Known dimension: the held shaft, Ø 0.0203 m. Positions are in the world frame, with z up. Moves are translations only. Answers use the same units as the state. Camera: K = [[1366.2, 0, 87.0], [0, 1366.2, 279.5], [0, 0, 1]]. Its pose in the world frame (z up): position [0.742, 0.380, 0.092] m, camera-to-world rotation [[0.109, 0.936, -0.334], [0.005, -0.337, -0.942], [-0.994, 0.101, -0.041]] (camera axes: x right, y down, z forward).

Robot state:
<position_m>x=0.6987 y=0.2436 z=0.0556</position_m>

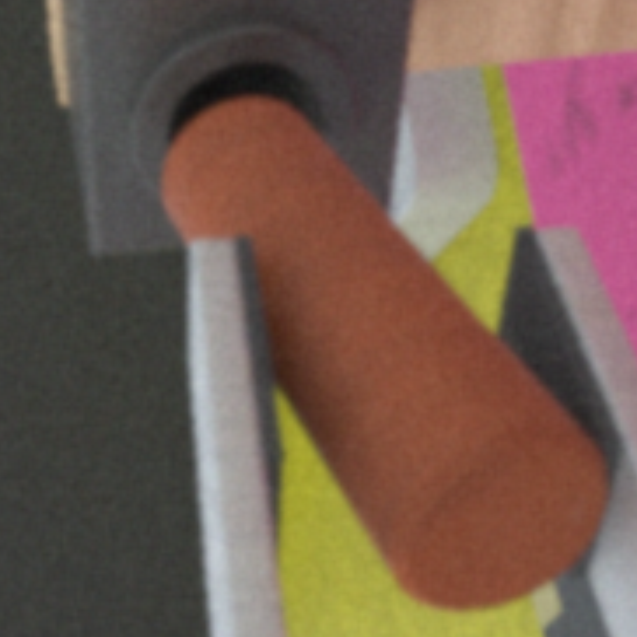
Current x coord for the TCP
0.6987
